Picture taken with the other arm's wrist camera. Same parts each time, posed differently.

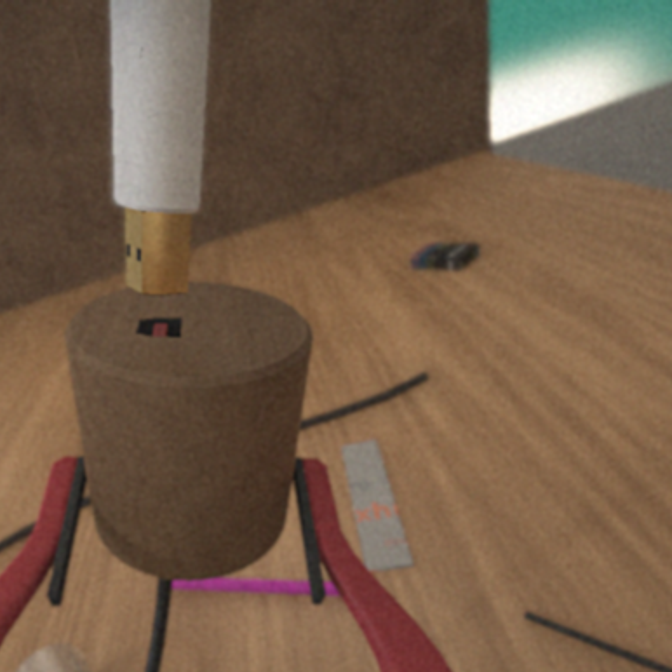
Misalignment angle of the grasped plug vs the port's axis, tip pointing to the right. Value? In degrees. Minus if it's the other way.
-4

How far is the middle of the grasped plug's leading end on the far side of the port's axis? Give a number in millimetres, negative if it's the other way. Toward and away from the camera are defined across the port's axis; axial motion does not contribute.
-4

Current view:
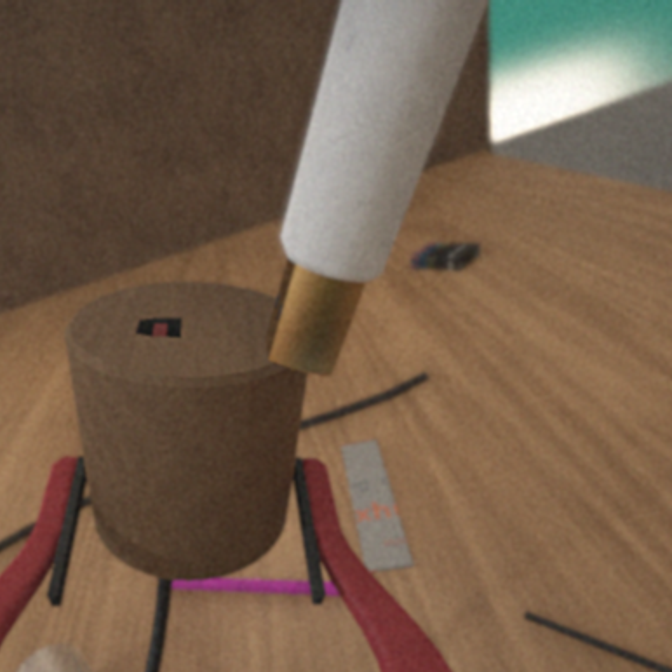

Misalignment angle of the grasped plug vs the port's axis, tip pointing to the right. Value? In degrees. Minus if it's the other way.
-10

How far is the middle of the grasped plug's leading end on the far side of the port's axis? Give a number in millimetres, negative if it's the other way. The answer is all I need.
-27

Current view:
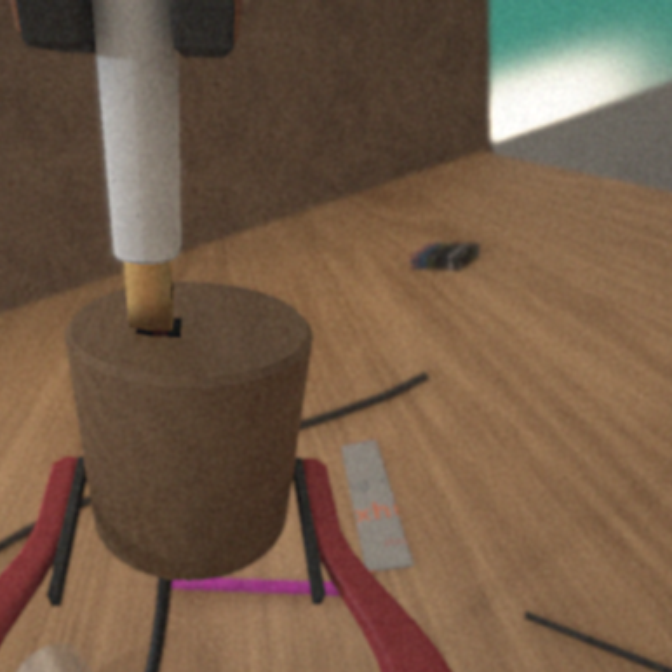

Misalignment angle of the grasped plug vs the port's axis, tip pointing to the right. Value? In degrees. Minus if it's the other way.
0

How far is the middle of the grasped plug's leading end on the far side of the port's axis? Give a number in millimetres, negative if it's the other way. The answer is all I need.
1

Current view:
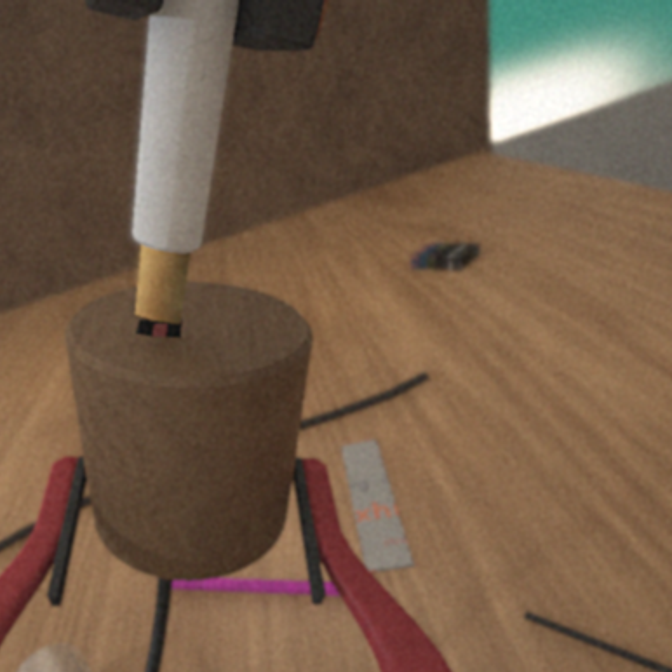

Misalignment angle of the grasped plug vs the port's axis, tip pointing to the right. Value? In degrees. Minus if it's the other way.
-9

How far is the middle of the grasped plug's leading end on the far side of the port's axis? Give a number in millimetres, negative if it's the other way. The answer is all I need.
-2

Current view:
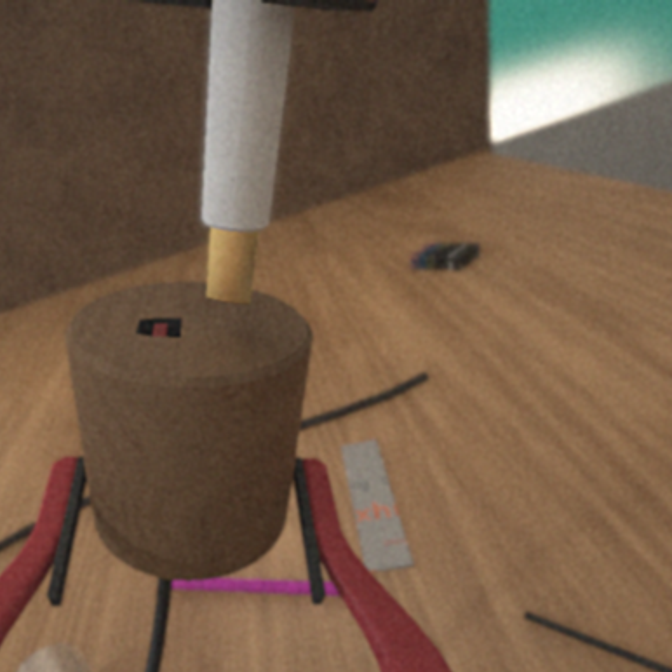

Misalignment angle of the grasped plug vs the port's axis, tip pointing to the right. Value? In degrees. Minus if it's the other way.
-2

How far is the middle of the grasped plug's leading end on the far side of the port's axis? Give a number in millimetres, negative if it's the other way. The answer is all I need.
0

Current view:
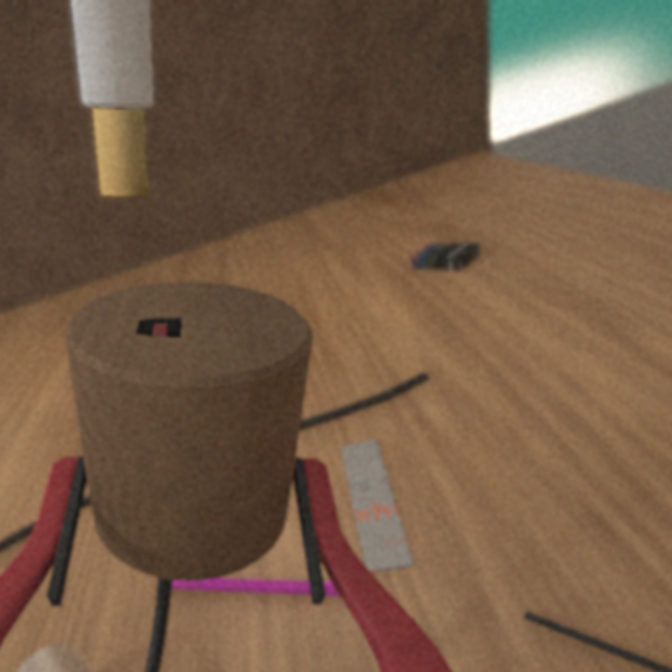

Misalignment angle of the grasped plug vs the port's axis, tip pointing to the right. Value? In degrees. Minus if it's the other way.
0

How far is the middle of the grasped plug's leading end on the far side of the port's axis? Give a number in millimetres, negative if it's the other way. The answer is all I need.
8

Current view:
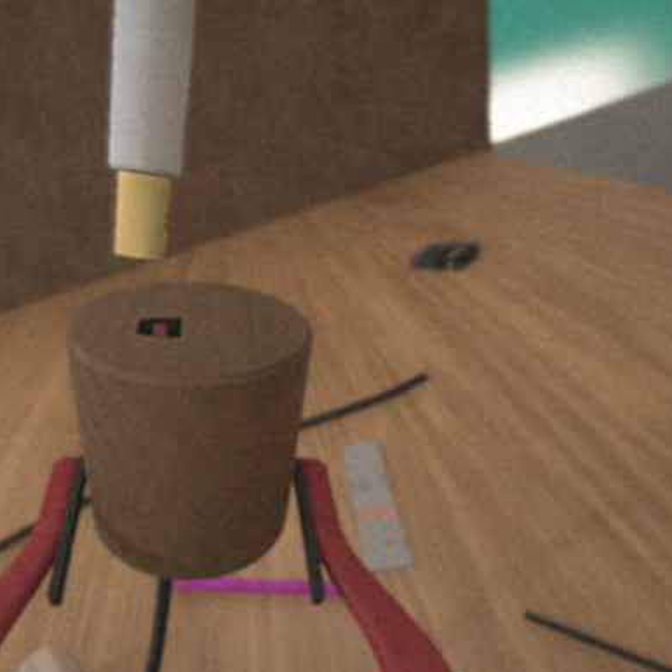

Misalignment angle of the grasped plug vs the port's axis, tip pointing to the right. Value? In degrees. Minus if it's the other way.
-7

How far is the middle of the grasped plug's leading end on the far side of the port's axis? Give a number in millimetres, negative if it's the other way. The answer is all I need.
0
